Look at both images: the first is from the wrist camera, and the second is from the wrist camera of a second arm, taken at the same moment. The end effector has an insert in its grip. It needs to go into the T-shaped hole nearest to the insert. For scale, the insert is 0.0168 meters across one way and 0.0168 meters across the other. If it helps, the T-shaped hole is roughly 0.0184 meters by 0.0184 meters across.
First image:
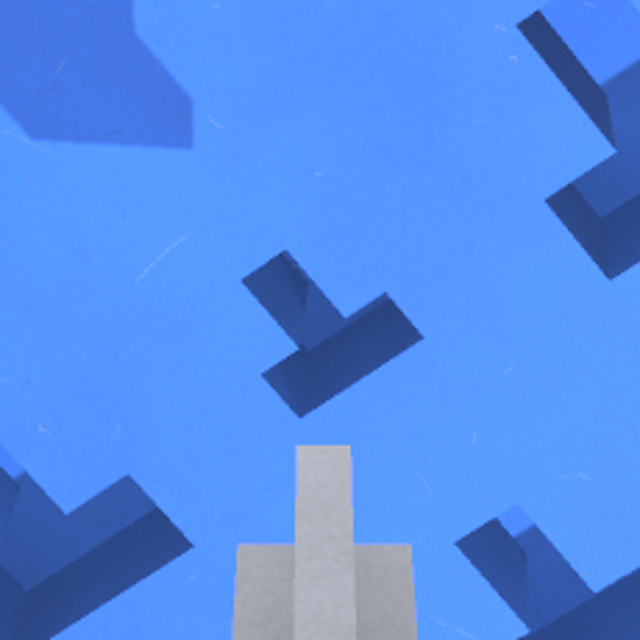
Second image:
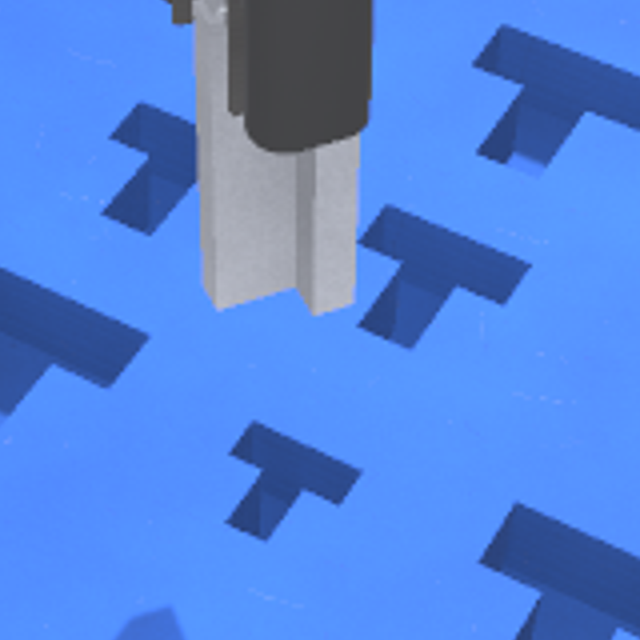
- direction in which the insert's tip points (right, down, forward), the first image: [0.02, -0.32, 0.95]
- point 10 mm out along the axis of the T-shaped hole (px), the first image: (306, 366)
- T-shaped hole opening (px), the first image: (312, 322)
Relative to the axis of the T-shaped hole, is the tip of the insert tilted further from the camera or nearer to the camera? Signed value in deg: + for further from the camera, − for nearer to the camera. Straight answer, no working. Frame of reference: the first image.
1.3
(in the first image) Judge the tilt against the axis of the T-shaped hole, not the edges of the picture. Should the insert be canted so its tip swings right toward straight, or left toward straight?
Right
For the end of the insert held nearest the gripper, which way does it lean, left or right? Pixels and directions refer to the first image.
right
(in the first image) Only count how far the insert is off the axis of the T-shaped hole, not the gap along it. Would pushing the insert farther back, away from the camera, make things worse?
No
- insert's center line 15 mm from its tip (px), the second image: (268, 199)
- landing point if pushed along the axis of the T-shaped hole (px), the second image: (259, 471)
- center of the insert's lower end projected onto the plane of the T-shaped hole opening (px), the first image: (345, 313)
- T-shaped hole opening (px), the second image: (277, 488)
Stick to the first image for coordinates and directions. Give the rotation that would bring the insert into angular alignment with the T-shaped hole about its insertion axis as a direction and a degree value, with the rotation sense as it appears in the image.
anticlockwise 37.8 deg
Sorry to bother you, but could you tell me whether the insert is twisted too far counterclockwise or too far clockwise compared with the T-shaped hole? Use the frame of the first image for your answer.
Clockwise
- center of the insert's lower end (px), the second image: (269, 283)
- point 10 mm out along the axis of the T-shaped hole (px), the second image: (279, 445)
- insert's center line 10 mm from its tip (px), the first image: (324, 578)
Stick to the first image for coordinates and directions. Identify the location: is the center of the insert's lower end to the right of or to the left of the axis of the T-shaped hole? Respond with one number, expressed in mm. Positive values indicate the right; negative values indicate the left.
3.6
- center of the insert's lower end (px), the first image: (324, 517)
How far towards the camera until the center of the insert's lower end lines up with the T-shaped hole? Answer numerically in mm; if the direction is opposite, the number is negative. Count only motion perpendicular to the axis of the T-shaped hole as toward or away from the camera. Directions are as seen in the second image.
2.9
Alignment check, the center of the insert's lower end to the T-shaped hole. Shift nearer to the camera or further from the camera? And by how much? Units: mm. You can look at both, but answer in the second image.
nearer, 2.9 mm
